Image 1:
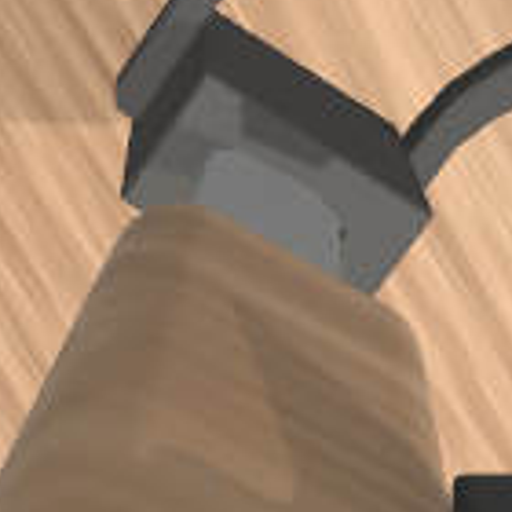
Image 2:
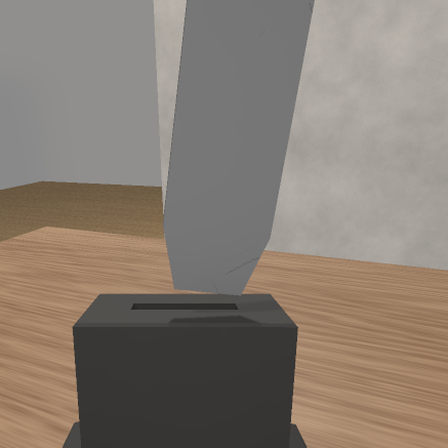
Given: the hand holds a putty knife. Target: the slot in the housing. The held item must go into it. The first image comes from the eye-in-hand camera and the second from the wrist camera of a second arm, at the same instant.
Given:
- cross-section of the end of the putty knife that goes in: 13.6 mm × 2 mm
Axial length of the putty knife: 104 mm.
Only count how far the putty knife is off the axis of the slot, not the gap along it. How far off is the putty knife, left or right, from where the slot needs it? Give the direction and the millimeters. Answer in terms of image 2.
3.1 mm right
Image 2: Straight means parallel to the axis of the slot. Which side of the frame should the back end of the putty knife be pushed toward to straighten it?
Left
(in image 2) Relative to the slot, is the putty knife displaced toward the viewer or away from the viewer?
Toward the viewer
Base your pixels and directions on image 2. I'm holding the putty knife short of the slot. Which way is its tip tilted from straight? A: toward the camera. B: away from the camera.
B
